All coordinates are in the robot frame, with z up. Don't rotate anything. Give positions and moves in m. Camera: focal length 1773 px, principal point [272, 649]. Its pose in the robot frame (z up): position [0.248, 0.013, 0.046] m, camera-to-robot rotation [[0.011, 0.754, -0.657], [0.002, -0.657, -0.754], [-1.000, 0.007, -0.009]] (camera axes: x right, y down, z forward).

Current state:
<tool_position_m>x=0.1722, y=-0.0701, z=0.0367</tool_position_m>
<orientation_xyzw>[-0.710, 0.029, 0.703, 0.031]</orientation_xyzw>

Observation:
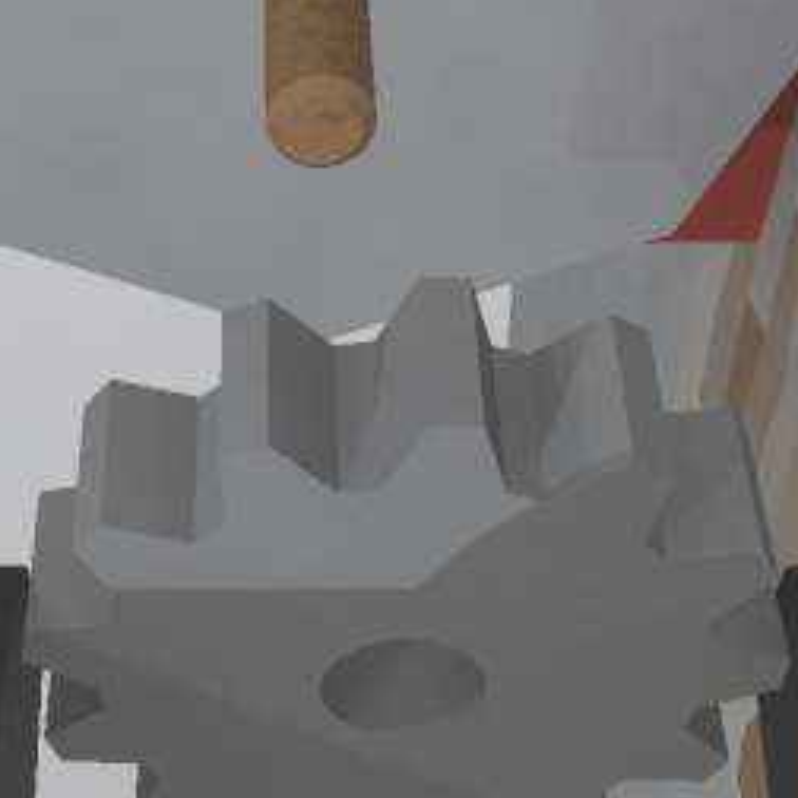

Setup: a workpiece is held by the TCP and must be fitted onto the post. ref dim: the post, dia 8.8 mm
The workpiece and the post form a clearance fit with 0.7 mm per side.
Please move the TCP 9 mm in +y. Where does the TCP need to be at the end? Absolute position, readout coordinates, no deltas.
x=0.1722, y=-0.0611, z=0.0367
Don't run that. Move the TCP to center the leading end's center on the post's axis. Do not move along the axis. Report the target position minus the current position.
x=0.0001, y=0.0016, z=0.0038
